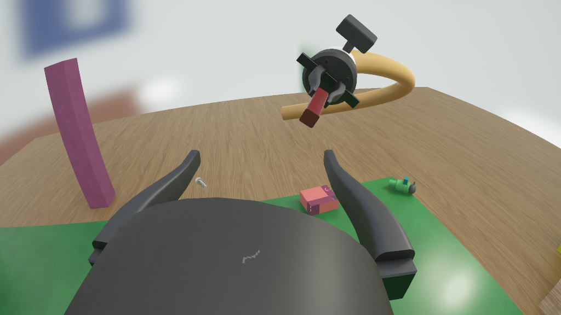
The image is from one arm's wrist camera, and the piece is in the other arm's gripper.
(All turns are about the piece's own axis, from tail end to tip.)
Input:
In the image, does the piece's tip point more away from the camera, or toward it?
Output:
toward
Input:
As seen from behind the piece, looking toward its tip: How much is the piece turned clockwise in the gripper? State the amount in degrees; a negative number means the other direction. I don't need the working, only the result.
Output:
8.1
